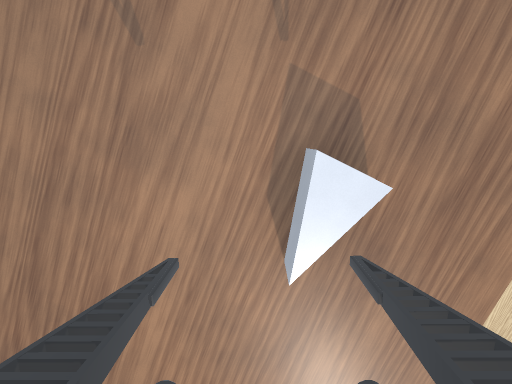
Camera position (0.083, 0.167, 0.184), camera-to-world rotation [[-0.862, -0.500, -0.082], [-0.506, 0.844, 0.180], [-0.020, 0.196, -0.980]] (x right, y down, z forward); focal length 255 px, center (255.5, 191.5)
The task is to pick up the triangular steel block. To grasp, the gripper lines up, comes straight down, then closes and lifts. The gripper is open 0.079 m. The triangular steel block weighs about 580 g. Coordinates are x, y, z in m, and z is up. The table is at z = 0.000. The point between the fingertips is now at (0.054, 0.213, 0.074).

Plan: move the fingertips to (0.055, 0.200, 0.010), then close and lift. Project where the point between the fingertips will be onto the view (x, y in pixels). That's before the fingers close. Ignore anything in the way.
(272, 203)

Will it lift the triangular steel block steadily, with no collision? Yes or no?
No
